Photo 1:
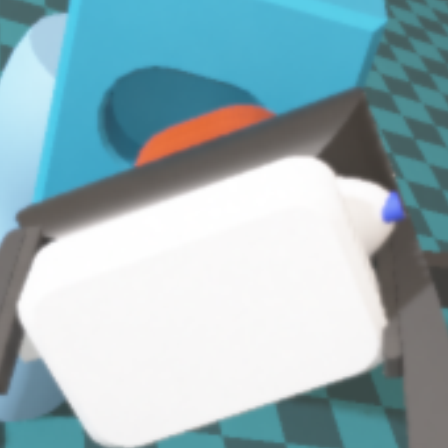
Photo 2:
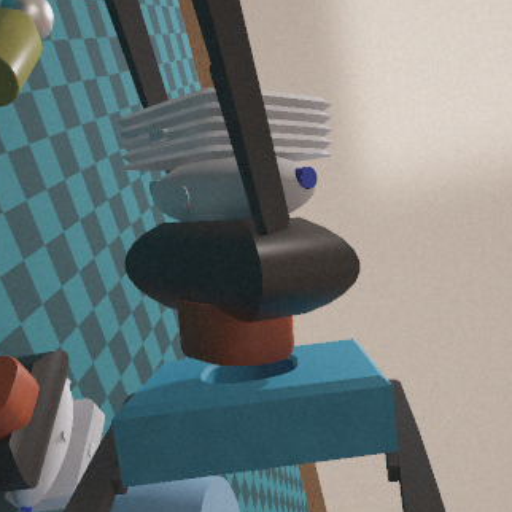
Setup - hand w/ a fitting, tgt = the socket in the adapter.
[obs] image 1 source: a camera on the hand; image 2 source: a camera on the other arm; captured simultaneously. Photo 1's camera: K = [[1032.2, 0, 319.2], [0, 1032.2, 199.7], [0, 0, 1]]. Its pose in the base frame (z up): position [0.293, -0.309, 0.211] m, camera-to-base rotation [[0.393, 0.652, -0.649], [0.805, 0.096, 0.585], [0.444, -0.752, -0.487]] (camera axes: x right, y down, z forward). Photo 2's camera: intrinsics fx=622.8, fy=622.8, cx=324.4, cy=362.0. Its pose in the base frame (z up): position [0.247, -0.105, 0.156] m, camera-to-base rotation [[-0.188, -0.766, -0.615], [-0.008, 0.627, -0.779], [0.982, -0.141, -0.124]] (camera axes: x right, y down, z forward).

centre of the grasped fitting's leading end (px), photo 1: (219, 165)
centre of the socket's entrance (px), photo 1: (187, 133)
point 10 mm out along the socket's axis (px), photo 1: (181, 159)
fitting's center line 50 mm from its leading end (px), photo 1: (209, 321)
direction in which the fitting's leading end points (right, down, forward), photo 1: [-0.06, -0.44, 0.89]
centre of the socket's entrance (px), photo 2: (250, 367)
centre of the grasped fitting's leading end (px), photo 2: (237, 353)
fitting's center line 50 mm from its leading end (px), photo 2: (220, 121)
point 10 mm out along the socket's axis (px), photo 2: (244, 326)
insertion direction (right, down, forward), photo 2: [0.11, 0.97, 0.20]
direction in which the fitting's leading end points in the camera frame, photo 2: [0.04, 0.97, 0.23]
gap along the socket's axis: 5 mm
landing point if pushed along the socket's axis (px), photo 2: (239, 373)
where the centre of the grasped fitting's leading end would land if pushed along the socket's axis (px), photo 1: (221, 152)

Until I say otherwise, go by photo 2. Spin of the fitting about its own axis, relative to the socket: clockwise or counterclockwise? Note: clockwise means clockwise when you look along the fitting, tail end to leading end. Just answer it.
counterclockwise

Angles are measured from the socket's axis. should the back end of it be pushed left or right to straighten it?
left

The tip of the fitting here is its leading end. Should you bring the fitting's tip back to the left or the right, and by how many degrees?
The right, 4°

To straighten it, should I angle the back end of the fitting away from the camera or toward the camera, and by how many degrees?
Away from the camera, 3 degrees

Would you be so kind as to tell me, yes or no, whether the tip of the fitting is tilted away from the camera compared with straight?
Yes

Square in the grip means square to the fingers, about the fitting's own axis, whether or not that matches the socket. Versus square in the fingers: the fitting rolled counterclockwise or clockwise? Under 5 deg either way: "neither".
counterclockwise

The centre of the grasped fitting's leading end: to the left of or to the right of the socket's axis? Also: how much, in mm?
left, 3 mm

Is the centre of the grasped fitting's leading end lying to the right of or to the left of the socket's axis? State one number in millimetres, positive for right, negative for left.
-3

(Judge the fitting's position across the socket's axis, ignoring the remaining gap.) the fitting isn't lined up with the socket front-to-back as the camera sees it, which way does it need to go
back, away from the camera

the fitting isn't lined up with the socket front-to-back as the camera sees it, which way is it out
forward, toward the camera

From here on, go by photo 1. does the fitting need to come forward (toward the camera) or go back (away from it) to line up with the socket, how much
forward, 2 mm

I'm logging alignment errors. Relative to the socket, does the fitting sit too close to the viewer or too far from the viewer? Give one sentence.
It sits too far from the viewer.
